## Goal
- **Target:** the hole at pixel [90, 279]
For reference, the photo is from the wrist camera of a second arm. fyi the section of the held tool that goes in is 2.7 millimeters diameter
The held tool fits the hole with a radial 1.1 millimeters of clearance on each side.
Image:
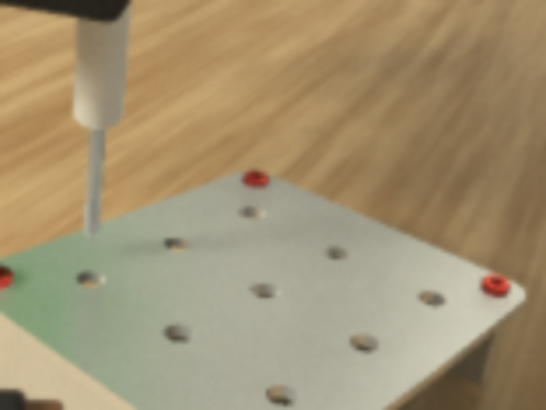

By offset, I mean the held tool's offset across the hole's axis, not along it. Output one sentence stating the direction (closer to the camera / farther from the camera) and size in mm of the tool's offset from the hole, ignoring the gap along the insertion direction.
The tool is 8.7 mm farther from the camera.
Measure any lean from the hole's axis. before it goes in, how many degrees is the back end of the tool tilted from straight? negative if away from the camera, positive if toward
+22°
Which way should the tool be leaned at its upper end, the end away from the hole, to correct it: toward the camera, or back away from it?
Back away from it
